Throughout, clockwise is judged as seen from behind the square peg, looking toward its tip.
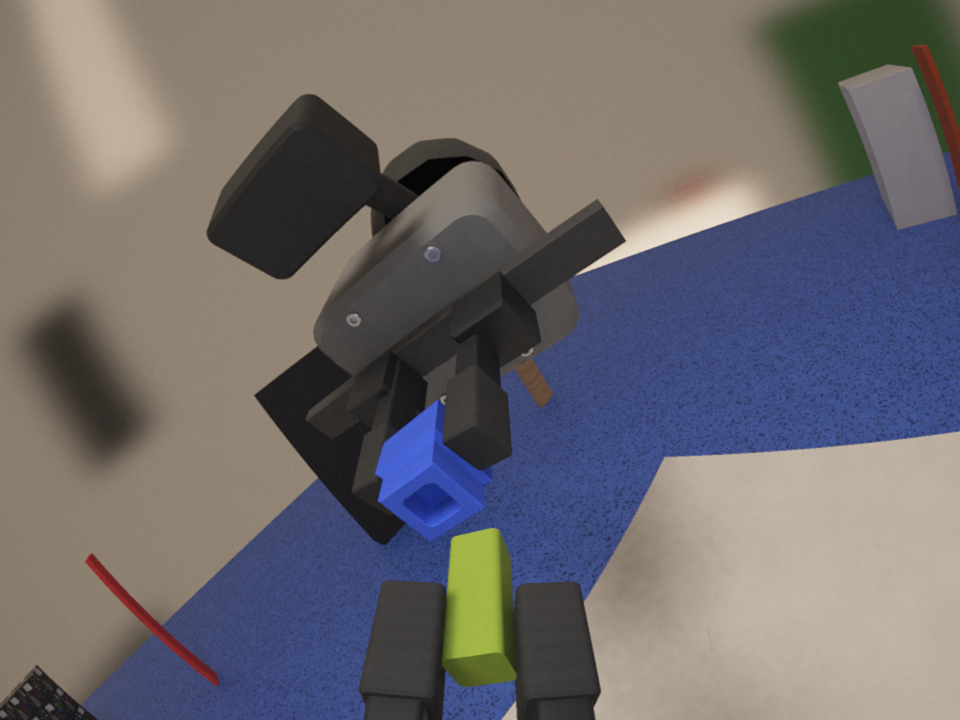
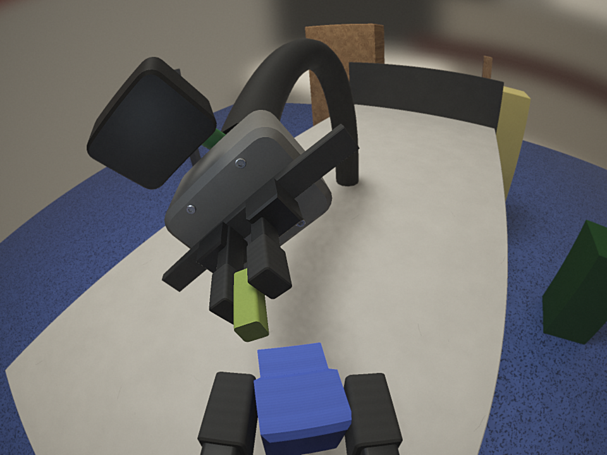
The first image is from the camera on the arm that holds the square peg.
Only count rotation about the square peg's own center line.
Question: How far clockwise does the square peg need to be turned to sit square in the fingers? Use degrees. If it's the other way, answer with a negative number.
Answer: +18
